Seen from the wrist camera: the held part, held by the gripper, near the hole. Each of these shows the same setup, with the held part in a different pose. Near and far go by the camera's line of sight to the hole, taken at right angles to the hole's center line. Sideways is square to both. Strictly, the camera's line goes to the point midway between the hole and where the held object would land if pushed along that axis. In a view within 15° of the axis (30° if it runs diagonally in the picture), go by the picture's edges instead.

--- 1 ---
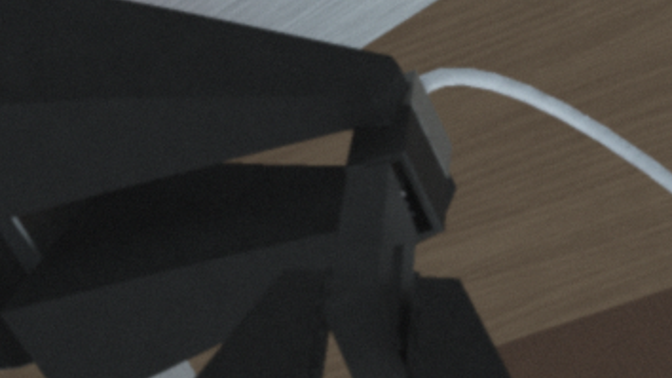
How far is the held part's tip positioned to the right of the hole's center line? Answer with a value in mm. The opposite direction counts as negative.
-1.9
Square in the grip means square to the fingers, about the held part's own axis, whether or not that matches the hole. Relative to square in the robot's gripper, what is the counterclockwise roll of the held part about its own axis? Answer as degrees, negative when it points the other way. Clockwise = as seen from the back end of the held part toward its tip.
20.5
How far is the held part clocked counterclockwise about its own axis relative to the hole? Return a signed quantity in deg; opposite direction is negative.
-4.9
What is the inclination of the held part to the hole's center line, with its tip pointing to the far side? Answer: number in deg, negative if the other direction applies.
1.1
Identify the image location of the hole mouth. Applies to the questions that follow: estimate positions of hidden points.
[395, 202]

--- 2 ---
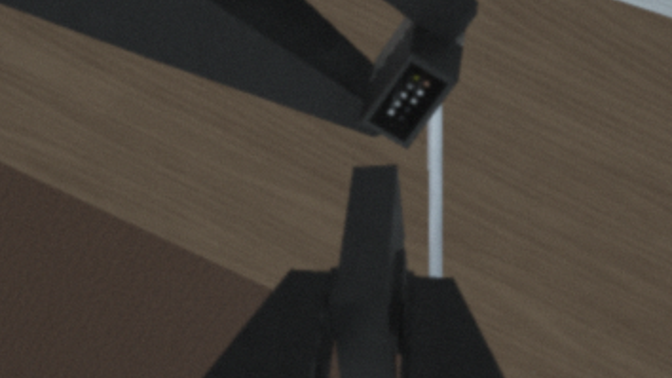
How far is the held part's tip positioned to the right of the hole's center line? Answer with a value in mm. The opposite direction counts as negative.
-1.1
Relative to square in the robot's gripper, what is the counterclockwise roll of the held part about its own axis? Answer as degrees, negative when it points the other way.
7.7
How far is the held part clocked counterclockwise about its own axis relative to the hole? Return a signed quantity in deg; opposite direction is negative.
36.4
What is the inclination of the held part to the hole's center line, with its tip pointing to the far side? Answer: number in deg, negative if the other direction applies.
-1.8
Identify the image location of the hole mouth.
[407, 102]

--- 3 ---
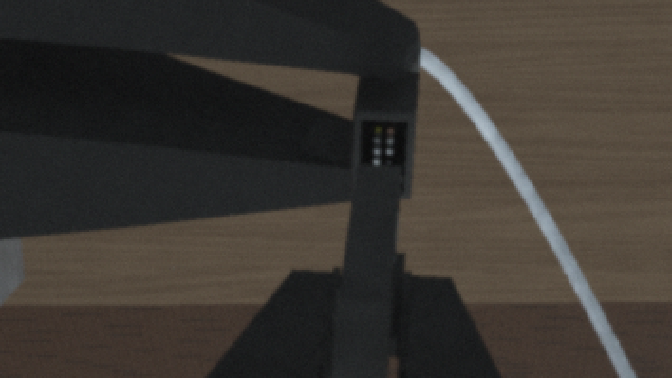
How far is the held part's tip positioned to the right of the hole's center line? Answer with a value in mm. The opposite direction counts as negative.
0.0
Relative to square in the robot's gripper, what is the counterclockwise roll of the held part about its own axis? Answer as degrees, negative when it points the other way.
0.0
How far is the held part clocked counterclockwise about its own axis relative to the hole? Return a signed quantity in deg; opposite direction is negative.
0.0
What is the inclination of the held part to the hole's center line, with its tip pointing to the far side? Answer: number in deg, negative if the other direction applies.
0.0
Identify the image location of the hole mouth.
[382, 157]

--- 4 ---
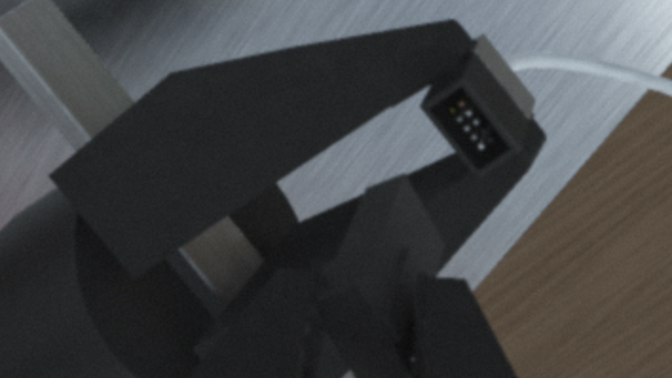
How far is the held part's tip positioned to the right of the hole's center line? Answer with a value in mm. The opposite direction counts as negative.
-3.9
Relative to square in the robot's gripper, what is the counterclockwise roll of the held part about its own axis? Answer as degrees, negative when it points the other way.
31.3
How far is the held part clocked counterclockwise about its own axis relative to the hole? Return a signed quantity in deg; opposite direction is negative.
-12.0
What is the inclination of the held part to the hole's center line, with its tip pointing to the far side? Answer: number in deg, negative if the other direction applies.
-3.7
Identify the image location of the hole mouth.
[470, 129]

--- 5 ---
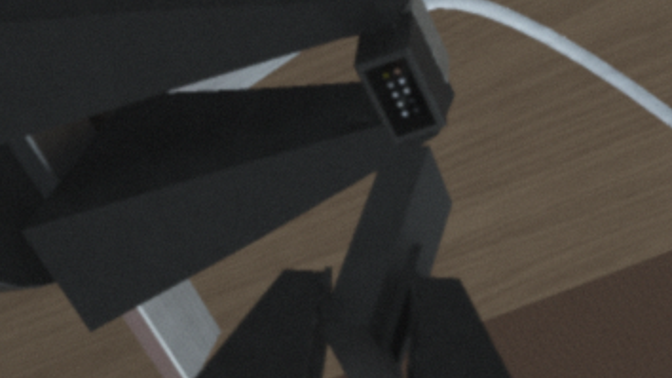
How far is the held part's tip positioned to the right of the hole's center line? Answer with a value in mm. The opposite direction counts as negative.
4.0
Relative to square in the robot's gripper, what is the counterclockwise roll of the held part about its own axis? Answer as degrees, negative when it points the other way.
18.3
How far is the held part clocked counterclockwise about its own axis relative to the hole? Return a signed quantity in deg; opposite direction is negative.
-9.6
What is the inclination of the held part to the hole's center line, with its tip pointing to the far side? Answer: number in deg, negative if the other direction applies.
-18.2
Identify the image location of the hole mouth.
[400, 97]

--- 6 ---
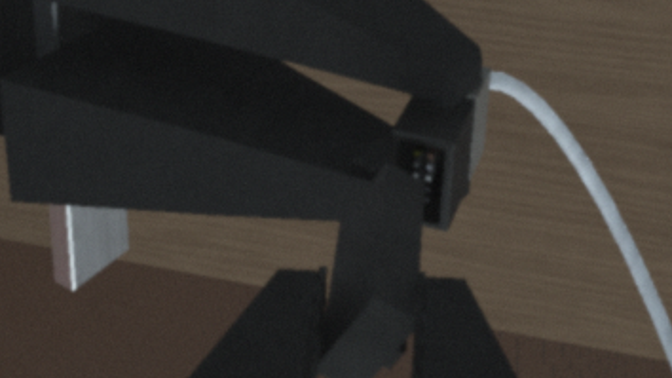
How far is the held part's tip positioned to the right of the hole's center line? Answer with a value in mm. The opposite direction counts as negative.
-3.6
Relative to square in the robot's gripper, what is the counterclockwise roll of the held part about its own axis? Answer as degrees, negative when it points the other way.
-30.4
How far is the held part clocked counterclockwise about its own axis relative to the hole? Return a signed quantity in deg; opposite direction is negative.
-30.4
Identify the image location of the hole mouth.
[419, 183]
